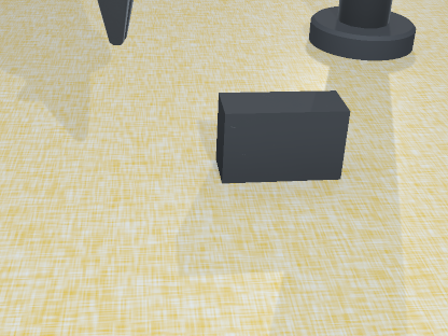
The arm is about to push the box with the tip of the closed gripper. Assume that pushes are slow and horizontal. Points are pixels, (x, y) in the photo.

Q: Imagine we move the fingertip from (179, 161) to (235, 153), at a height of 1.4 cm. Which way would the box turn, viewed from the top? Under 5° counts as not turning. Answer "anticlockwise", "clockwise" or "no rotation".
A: no rotation
